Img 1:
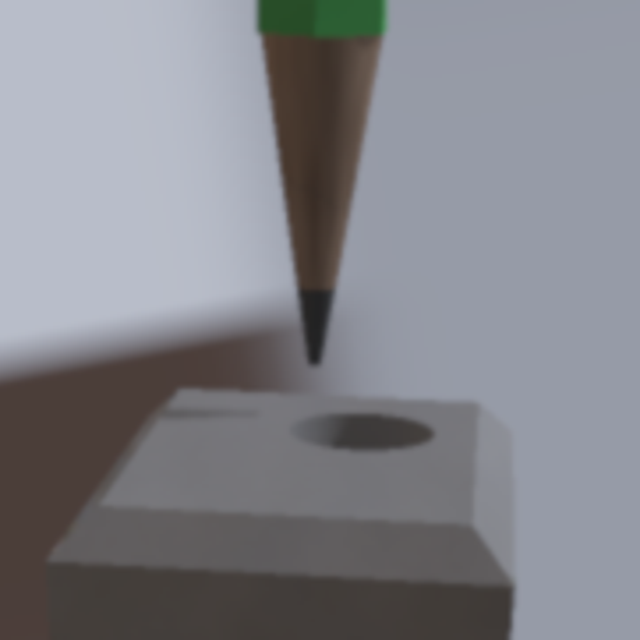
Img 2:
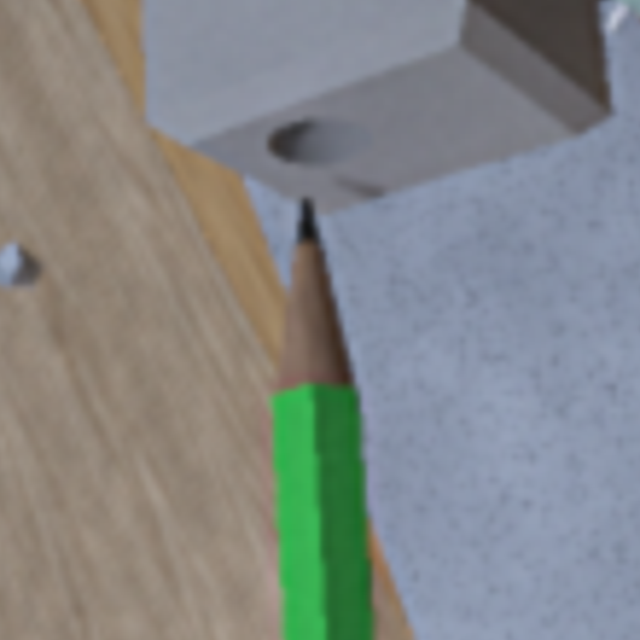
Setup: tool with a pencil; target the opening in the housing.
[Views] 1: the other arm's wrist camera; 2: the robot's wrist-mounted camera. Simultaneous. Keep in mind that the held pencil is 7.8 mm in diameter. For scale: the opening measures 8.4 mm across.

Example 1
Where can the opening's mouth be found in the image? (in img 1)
(361, 431)
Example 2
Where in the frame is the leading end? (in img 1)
(314, 364)
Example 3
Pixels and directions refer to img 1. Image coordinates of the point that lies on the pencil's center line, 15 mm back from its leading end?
(320, 88)
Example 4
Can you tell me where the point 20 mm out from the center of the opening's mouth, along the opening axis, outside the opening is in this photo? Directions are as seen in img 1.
(376, 51)
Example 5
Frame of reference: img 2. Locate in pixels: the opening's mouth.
(319, 142)
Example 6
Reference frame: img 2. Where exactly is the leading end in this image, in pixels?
(306, 199)
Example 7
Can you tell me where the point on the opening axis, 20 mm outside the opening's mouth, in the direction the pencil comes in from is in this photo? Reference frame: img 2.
(331, 371)
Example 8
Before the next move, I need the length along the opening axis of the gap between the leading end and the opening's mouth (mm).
2.9 mm
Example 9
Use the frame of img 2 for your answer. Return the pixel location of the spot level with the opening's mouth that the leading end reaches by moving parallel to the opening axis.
(304, 169)
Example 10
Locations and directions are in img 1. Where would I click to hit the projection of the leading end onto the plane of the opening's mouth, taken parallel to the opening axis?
(313, 412)
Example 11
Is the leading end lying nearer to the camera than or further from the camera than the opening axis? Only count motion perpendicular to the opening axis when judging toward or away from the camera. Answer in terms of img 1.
Further
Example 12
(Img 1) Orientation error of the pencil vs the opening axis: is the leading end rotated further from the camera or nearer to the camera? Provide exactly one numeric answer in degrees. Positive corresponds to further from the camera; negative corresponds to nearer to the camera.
0
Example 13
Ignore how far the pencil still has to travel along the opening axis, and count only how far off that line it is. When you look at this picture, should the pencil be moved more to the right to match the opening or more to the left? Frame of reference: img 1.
right
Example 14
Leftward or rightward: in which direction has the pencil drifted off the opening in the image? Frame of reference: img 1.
Leftward
